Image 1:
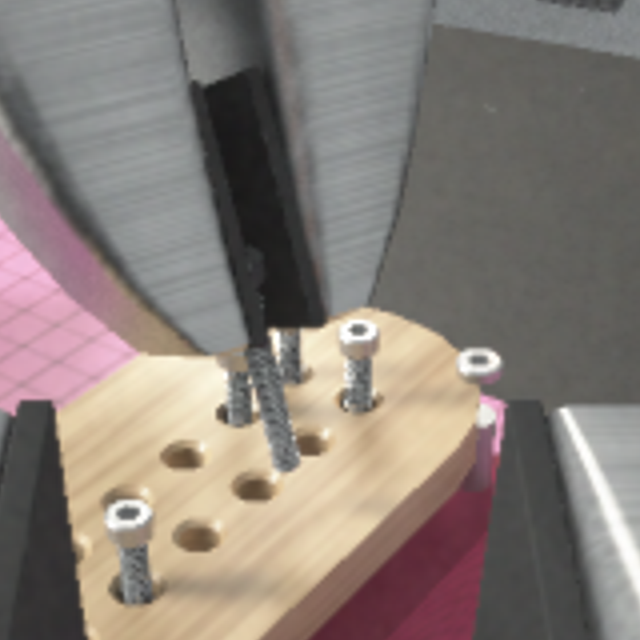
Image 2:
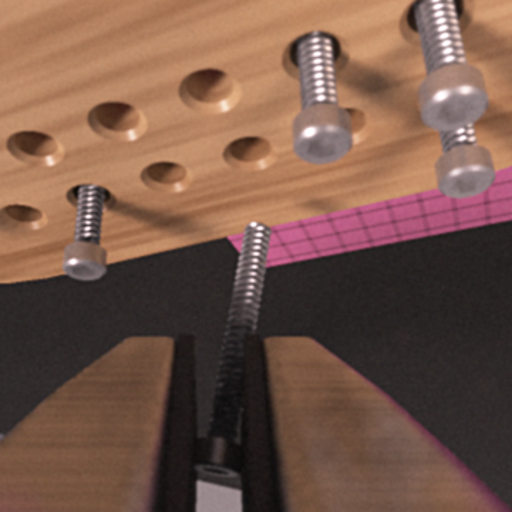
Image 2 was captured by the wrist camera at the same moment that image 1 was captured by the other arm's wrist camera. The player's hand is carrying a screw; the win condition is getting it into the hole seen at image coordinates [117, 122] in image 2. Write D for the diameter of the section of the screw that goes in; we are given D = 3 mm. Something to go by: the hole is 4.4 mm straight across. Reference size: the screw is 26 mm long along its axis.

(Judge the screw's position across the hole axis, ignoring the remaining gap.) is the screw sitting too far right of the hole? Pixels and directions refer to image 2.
yes

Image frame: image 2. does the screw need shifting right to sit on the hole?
no

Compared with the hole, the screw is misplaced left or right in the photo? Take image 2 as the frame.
Right

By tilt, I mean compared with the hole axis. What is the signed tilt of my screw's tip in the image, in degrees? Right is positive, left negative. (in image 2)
10°

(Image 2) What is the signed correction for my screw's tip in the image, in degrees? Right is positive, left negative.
-10°

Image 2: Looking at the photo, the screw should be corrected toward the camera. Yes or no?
Yes

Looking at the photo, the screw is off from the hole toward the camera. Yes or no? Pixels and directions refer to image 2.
No

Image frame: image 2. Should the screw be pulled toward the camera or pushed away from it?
pulled
